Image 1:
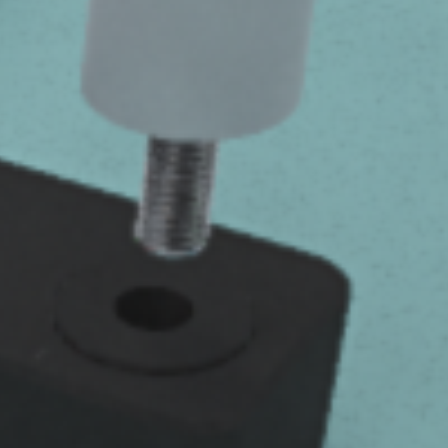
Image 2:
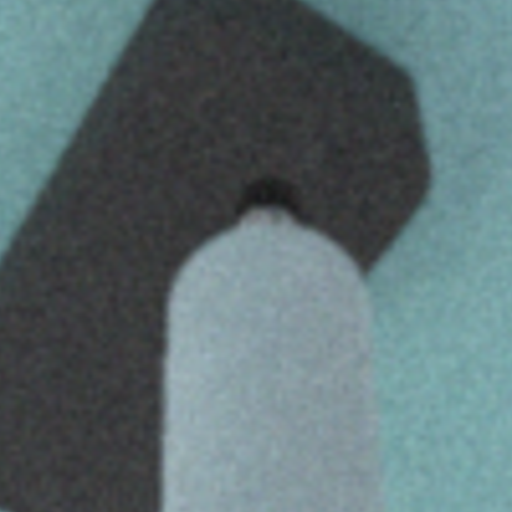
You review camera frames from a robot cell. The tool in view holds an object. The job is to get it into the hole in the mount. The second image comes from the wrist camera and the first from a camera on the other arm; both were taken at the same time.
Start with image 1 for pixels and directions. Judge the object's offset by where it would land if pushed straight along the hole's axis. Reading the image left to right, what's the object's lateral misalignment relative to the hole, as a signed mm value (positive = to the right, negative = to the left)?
+1 mm
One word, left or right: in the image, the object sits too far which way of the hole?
right
